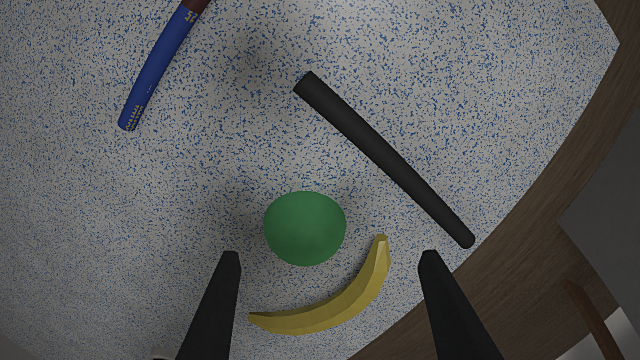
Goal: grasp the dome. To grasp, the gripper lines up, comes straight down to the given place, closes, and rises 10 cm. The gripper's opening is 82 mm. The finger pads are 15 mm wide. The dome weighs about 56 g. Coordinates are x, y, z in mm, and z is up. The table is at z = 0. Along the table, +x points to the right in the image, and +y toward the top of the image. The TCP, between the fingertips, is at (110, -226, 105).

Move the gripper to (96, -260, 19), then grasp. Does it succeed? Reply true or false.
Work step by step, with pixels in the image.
Open fingertips: (250, 205) and (360, 206)
Their height above the table: 19 mm
Way in: clear.
The fingers overlap it by 5 mm from their tips.
They only catch its edge, so the first finger pushes it aside.
Answer: false

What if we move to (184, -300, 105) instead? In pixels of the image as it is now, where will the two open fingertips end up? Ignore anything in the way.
(381, 336) and (490, 320)

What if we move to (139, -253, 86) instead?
(307, 269) and (447, 263)

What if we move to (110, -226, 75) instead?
(250, 218) and (404, 218)

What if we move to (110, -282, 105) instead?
(258, 325) and (397, 322)

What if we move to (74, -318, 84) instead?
(220, 323) and (333, 327)

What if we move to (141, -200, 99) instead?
(308, 205) and (488, 203)
